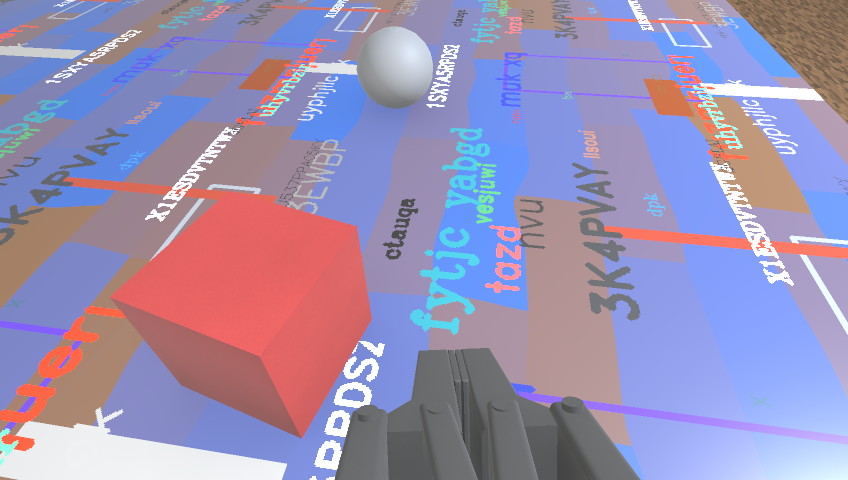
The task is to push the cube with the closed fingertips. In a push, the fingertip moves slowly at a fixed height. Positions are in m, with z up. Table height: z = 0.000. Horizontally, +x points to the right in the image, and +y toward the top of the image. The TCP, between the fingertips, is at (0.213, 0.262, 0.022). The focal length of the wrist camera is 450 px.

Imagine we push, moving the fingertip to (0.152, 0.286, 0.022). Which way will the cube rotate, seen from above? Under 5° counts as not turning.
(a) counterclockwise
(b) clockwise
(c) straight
c

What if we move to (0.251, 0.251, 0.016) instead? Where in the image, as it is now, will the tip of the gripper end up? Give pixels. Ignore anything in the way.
(583, 429)

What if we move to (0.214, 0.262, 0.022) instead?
(459, 384)
